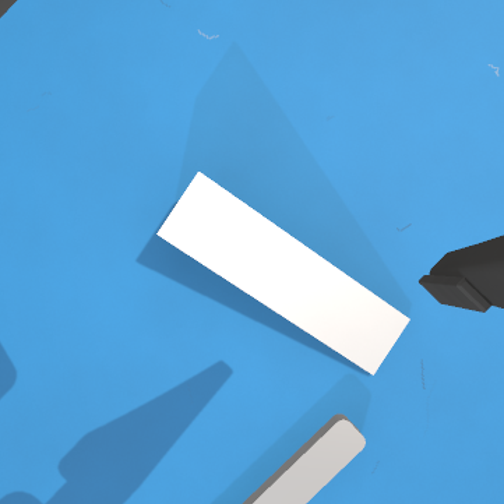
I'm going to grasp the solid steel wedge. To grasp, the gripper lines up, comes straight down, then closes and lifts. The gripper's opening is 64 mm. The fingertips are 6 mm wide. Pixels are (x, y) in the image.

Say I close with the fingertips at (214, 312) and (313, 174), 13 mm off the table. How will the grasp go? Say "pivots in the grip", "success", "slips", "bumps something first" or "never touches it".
success
